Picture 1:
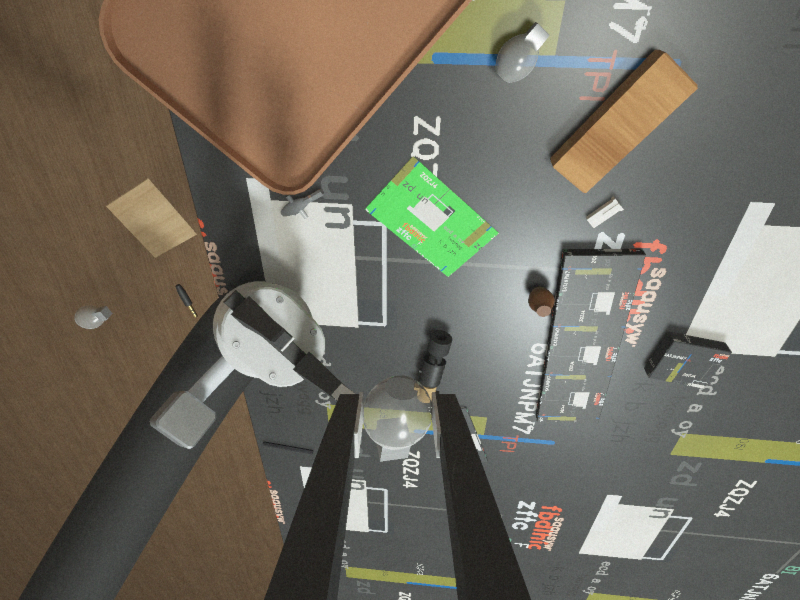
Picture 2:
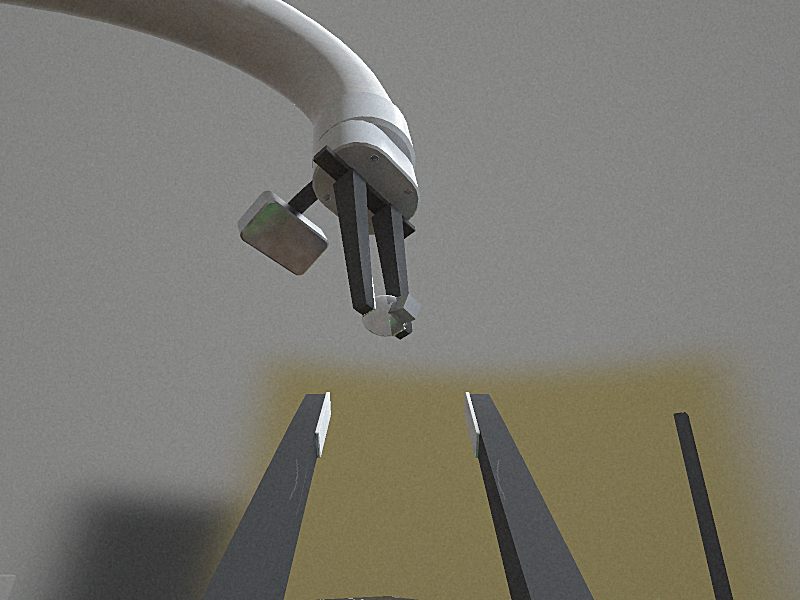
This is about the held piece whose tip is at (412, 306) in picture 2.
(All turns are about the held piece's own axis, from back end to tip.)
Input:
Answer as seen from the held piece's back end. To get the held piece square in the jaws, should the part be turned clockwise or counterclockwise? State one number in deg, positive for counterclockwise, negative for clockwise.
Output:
-12
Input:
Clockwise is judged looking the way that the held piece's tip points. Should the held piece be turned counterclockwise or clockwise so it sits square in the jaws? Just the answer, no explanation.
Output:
Clockwise
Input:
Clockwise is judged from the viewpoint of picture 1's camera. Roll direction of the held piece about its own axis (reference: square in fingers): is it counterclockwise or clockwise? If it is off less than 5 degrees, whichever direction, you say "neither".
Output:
Counterclockwise
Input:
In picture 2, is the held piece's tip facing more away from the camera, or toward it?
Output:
Toward
